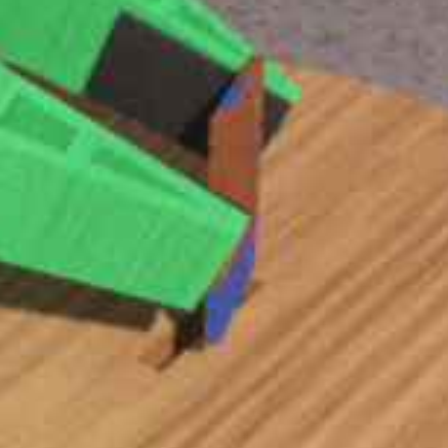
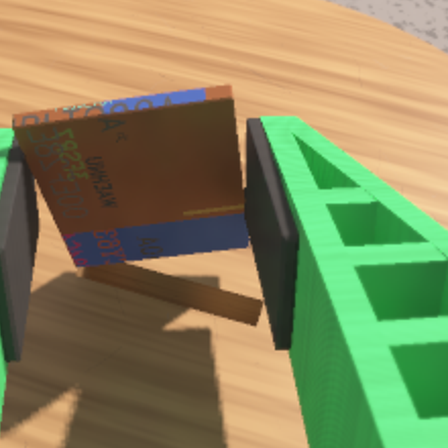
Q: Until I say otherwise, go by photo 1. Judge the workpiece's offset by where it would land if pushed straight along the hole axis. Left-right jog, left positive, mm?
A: 4 mm
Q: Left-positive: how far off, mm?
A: -4 mm
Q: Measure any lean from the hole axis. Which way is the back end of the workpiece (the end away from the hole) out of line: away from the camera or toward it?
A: Away from the camera
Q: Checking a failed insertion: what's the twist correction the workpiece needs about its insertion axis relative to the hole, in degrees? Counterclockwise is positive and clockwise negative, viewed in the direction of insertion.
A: -21.6°
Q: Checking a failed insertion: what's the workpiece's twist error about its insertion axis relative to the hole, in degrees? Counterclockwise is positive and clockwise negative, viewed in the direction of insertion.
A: 21.6°
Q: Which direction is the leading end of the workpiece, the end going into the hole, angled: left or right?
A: right
